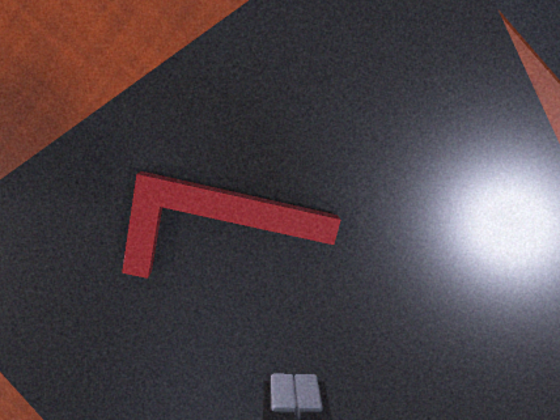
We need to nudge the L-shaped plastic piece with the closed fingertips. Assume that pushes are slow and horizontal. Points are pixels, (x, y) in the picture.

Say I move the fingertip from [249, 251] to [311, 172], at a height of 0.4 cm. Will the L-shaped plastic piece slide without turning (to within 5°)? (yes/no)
no
